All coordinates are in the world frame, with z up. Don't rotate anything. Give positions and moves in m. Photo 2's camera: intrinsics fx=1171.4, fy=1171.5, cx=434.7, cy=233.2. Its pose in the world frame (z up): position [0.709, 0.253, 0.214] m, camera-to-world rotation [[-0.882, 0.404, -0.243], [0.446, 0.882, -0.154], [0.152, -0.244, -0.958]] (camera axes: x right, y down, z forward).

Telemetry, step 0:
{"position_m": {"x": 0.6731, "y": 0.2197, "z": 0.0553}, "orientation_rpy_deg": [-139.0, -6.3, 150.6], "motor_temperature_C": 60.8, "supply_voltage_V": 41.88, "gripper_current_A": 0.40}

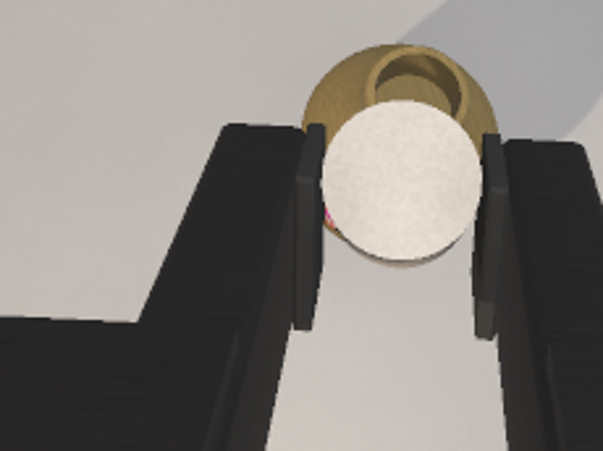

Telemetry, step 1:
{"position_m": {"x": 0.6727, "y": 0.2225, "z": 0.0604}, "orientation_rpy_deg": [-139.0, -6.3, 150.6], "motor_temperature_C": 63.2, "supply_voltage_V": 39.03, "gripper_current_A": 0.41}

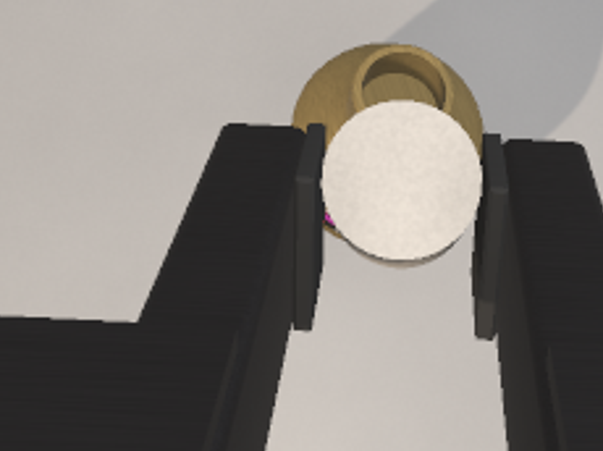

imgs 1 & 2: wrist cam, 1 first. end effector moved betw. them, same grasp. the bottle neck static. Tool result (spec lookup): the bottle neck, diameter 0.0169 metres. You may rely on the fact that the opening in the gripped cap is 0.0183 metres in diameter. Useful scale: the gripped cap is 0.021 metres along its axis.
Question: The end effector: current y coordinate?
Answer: 0.2225 m
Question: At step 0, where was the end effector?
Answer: {"x": 0.6731, "y": 0.2197, "z": 0.0553}
